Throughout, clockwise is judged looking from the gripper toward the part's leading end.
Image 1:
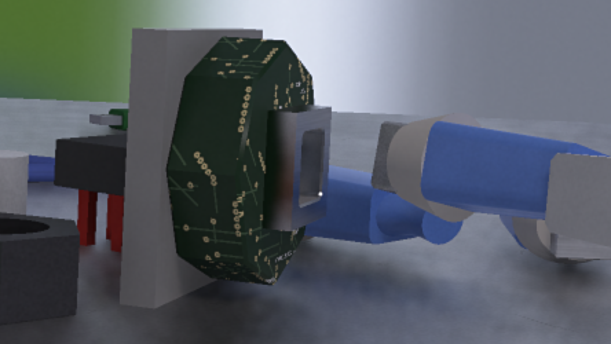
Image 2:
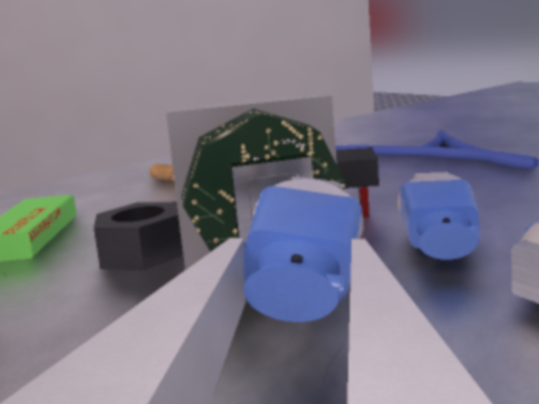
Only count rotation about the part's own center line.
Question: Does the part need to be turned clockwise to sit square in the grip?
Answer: no

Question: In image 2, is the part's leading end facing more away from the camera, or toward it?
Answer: away
